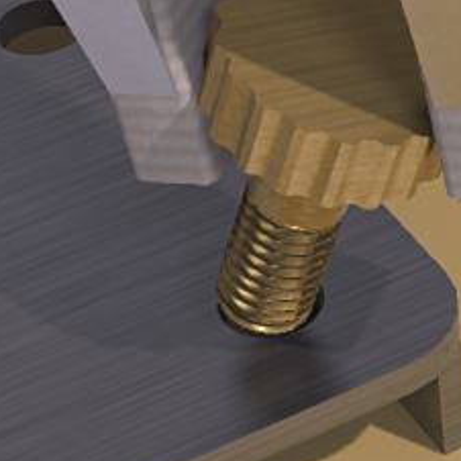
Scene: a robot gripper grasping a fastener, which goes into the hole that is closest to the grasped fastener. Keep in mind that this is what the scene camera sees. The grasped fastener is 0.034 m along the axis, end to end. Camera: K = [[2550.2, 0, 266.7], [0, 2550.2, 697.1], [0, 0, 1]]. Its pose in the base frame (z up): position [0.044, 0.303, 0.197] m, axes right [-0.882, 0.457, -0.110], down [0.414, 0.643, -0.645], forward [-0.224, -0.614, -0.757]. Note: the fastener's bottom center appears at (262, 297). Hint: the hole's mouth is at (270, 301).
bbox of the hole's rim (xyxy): [217, 266, 324, 337]
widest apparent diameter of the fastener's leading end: 97 px
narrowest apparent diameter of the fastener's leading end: 71 px
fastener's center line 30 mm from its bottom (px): (337, 75)
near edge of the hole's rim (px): (276, 336)
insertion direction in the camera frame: [0.11, 0.64, 0.76]
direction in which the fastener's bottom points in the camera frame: [-0.22, 0.53, 0.82]
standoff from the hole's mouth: 4.0 mm
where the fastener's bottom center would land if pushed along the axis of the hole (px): (267, 328)
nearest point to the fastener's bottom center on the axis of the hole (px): (266, 270)
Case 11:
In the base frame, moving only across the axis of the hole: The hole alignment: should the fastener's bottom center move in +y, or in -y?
-y
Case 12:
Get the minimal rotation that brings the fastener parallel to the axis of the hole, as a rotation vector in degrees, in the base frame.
[15, 14, 0]
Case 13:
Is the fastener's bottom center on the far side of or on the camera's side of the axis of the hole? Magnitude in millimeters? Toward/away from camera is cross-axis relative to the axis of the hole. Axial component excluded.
camera's side, 4.0 mm
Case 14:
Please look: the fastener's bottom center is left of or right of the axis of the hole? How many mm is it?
left, 0.8 mm
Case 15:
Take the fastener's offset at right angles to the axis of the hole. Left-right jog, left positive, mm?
-0.8 mm
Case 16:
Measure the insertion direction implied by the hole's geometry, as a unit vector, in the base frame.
[0.00, 0.00, -1.00]
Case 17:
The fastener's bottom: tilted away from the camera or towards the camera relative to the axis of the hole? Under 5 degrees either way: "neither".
away
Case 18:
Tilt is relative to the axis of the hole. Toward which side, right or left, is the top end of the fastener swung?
right
